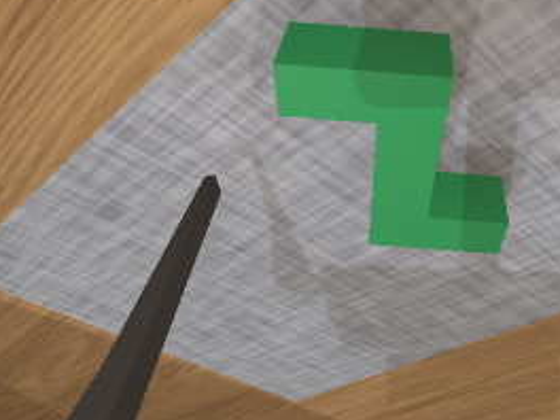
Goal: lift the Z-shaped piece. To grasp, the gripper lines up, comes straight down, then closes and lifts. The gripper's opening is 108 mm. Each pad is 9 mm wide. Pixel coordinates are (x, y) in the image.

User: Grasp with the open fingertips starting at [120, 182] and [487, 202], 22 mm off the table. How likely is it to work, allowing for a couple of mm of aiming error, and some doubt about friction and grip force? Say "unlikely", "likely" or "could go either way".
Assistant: unlikely
